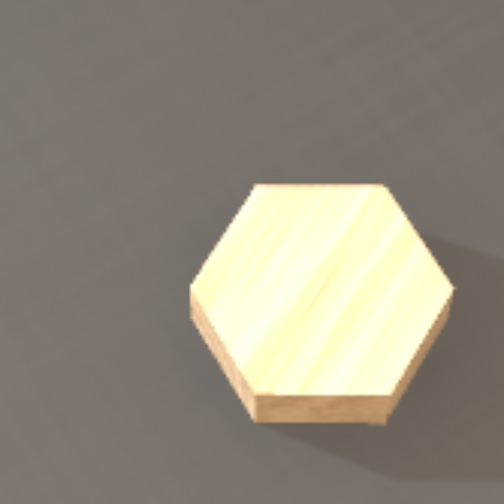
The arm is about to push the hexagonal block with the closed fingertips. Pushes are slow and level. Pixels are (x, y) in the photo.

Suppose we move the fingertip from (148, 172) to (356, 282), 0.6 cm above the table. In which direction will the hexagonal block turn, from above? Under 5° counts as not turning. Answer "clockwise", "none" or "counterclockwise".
clockwise
